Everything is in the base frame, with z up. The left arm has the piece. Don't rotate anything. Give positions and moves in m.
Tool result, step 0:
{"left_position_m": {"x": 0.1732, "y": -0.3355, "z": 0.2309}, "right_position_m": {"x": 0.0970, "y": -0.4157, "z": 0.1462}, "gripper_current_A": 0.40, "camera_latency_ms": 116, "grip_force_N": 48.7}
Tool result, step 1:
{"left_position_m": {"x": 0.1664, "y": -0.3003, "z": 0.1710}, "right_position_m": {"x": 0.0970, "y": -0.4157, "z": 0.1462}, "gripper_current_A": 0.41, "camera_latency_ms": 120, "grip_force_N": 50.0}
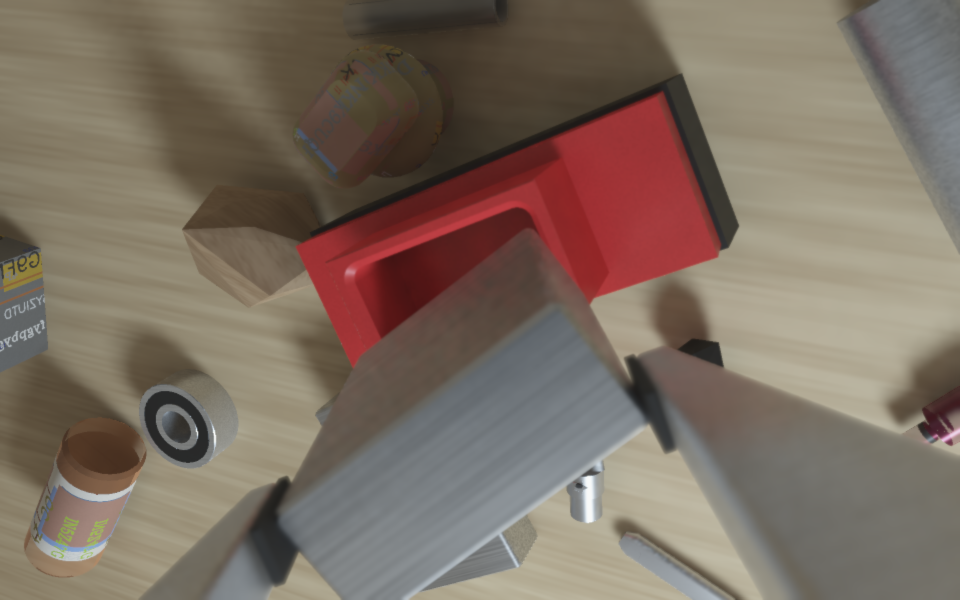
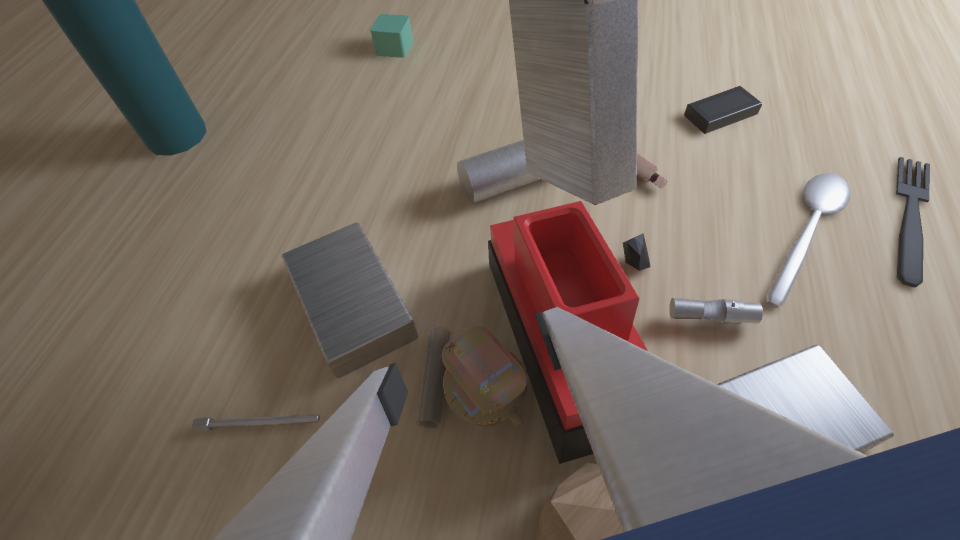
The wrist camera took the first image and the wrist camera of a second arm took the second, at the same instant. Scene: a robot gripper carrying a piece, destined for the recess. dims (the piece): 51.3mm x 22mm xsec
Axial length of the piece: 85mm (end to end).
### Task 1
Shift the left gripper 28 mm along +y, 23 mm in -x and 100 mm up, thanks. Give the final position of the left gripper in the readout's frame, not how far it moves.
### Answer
{"x": 0.1434, "y": -0.2723, "z": 0.2710}
